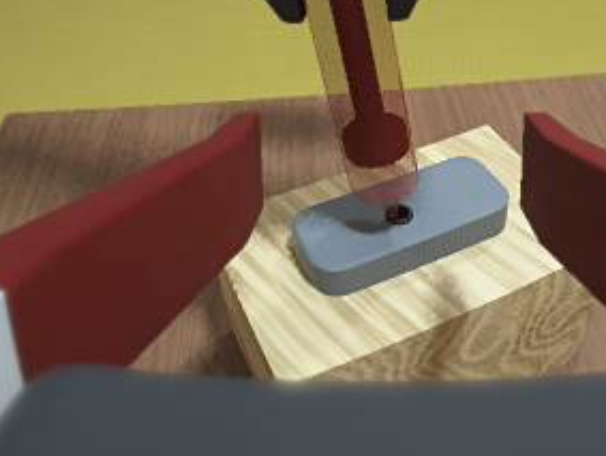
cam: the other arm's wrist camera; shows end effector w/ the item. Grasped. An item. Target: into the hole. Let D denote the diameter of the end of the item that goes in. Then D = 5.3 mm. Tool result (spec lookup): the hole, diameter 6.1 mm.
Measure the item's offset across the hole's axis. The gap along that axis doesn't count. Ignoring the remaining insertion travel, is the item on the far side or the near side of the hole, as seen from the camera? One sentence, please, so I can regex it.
It is on the near side.
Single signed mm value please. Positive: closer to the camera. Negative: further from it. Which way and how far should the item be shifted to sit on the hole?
-1.9
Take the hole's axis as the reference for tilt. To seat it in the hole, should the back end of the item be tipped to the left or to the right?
right
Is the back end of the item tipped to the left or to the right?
left
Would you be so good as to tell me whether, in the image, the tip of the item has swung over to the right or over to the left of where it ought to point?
It has swung 8° over to the right.
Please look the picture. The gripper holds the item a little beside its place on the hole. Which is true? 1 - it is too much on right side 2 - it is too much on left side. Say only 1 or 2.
2
